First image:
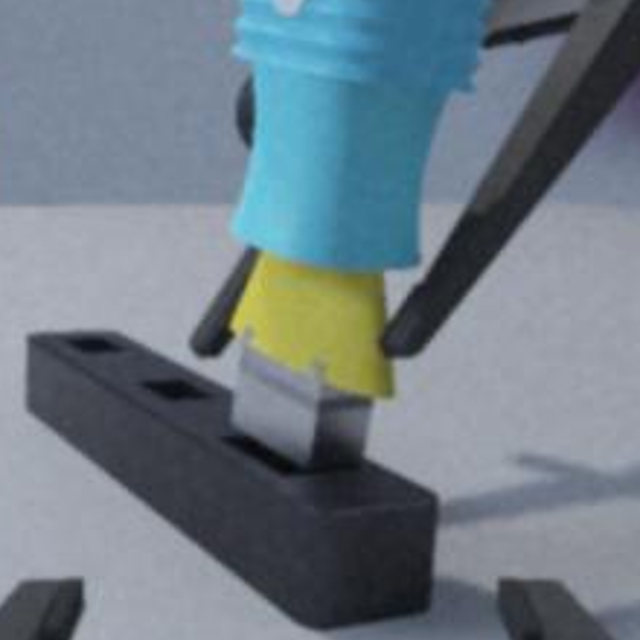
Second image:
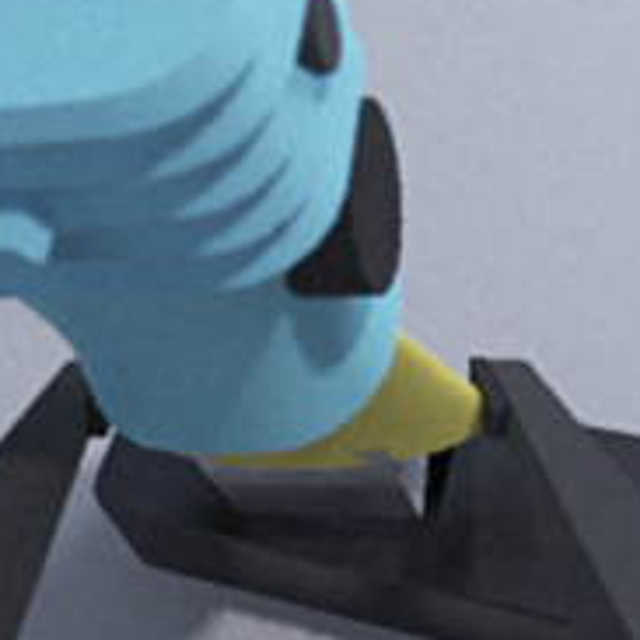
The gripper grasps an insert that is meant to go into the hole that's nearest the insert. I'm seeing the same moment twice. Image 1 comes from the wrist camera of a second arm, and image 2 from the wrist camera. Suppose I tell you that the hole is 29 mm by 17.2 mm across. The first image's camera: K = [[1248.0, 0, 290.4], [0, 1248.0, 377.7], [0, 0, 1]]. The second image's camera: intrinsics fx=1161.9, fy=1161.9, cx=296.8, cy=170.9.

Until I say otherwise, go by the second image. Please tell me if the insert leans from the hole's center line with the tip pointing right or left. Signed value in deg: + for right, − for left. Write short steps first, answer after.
Tip at (336, 470)
50 mm back along its center line: (210, 272)
If it were straight, that would be at (265, 264)
The difference has a component of 55.8 px left
At about 9.51 px/mm, that's 55.8 / 9.51 = 5.9 mm
Its top leans asin(5.9 / 50) = 7° that way, so its tip points right
So: 7
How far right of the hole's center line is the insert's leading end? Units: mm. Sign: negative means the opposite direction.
-1.0
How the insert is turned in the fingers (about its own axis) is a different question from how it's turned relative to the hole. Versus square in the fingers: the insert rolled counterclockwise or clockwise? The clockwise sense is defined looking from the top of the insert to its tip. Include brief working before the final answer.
Across its tip, its midline runs from (254, 468) to (422, 471)
Square in the fingers, that would run from (253, 481) to (423, 458)
So it's rolled about 9° clockwise
So: Clockwise
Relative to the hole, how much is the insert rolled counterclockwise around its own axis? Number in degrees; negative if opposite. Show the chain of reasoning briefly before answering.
Across its tip, its midline runs from (254, 468) to (422, 471)
Matched to the hole, that would run from (257, 456) to (420, 484)
So it's rolled about 9° counterclockwise
So: 9
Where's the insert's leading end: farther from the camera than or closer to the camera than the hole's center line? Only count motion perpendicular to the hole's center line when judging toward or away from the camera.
Closer
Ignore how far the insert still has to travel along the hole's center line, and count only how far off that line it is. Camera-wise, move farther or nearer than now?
Farther
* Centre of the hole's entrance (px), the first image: (287, 452)
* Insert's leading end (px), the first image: (295, 443)
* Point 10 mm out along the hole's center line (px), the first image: (290, 402)
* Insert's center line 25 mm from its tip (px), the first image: (314, 321)
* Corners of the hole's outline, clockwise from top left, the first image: (216, 437), (291, 430), (364, 468), (284, 477)
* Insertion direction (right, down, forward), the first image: [-0.05, 0.98, 0.21]
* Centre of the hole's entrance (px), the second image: (342, 465)
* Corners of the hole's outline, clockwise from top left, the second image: (265, 392), (458, 431), (430, 548), (226, 500)
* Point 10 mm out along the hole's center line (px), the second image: (331, 433)
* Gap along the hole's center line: 1.7 mm
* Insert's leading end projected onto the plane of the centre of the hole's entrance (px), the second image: (338, 475)
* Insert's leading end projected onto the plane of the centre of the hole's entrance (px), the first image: (295, 452)
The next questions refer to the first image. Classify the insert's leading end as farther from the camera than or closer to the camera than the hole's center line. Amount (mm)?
0.6 mm farther
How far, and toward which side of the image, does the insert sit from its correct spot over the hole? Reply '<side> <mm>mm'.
right 1.4mm
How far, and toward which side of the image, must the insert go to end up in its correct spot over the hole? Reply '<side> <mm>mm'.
left 1.4mm
